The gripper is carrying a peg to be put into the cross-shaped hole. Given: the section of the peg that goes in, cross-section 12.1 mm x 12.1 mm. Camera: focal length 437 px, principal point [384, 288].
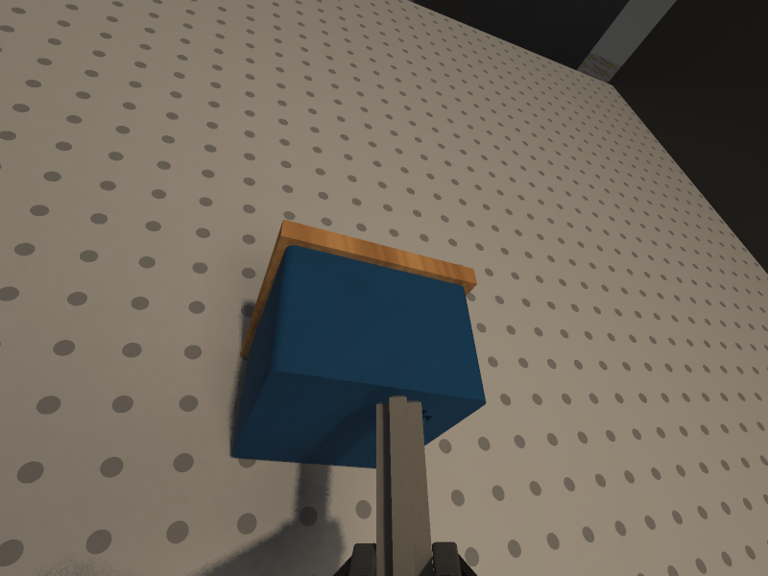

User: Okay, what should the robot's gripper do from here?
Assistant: Twist the peg 28° clockwise, as seen from its back end. Shift the peg 3.6 mm right and 22.5 mm away from the camera. Then slide it straight in.
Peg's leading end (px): [399, 403]
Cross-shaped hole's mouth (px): [412, 417]
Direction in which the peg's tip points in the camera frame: [-0.01, -0.78, 0.62]
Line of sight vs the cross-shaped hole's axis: 69°
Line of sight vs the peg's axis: 67°
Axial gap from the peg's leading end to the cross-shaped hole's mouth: 4.6 mm
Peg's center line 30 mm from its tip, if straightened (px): [407, 527]
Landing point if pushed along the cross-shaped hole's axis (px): [398, 387]
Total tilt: 2°
